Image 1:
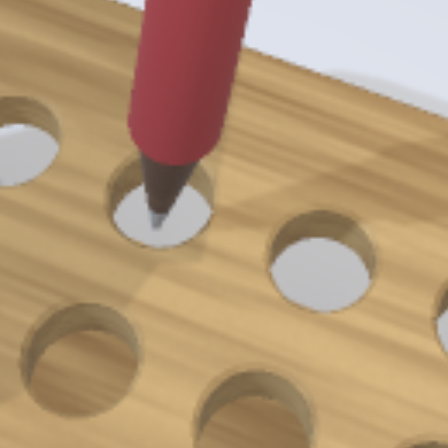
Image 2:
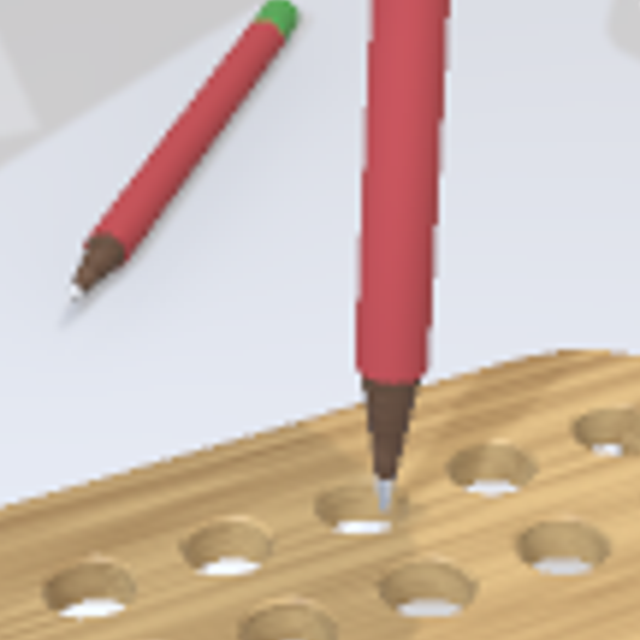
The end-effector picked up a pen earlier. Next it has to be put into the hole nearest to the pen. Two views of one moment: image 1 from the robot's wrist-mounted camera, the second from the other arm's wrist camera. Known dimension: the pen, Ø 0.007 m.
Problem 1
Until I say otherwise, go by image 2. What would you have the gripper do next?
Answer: Swing the pen's rear end 5° left and 4° toward the camera, pivoting on its leading end. Move the pen 2.1 mm left and 2.5 mm away from the camera. Then push it straight in.
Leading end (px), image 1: [155, 225]
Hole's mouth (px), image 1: [162, 195]
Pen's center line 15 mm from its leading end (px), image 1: [174, 127]
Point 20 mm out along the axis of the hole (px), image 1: [160, 54]
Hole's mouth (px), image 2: [361, 504]
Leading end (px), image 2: [383, 509]
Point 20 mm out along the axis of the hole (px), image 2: [353, 328]
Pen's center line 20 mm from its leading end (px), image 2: [393, 325]
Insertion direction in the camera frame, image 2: [0.08, 0.92, 0.40]
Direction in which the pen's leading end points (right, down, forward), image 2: [-0.01, 0.94, 0.34]
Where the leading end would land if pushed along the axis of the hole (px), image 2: [384, 518]
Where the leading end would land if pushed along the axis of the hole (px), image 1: [156, 232]
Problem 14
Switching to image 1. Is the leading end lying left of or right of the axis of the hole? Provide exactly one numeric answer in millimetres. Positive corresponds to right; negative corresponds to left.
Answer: -0.6
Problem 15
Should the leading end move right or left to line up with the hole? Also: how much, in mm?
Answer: Right, 0.6 mm
